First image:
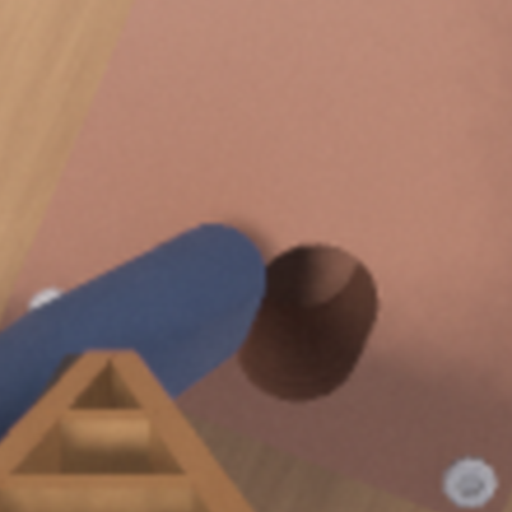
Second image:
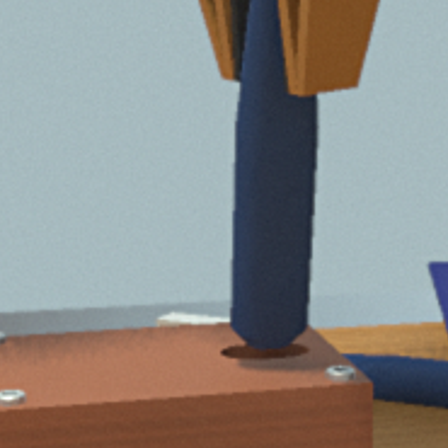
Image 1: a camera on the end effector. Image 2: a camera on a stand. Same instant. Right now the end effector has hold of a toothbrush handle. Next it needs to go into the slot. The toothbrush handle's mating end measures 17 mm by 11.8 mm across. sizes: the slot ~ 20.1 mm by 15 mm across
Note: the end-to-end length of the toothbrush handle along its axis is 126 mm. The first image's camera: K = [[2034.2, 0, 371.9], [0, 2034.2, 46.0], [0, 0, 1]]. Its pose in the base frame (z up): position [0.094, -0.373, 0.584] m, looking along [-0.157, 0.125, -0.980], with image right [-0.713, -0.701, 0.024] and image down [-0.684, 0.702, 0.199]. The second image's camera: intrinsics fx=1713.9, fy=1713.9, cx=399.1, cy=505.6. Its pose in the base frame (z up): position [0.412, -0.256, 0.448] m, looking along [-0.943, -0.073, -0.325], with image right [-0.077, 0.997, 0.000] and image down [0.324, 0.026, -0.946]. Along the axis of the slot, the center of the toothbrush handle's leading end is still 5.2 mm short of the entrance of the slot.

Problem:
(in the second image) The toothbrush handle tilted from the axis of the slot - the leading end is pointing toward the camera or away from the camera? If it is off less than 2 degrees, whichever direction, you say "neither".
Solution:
away
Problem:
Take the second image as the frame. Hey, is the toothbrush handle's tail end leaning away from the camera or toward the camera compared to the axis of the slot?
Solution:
toward
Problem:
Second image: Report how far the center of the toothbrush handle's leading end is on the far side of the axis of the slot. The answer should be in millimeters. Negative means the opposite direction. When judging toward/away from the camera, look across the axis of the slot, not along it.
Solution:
-11.7
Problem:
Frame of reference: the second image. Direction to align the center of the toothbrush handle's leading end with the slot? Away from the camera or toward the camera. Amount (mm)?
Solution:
away, 11.7 mm
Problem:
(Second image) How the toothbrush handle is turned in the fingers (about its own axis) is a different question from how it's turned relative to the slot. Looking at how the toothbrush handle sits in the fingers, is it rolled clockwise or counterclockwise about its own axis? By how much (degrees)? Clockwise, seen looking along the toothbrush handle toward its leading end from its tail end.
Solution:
clockwise, 24 degrees
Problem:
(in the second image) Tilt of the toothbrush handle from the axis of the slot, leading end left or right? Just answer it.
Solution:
left
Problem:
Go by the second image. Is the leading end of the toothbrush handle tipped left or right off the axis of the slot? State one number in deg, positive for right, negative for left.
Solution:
-3
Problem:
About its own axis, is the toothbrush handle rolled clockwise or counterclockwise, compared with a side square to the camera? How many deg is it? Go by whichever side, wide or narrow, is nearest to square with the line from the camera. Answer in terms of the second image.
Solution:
counterclockwise, 15 degrees
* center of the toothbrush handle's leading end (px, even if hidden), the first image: [218, 288]
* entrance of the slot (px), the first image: [306, 323]
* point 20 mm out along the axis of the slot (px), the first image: [305, 384]
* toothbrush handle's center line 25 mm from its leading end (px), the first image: [143, 335]
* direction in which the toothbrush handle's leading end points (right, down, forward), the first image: [0.24, -0.08, 0.97]
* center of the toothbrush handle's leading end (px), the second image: [268, 340]
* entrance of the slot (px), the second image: [264, 351]
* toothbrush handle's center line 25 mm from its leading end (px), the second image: [272, 236]
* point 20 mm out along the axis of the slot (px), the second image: [262, 263]
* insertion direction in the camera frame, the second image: [0.00, 0.95, 0.33]
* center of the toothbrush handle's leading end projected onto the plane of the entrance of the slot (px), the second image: [269, 363]
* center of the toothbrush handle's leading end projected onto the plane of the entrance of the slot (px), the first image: [220, 274]
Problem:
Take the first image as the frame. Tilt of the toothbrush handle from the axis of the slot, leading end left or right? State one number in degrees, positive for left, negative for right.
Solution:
-16
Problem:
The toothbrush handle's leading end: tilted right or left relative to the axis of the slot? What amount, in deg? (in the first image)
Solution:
right, 16 degrees
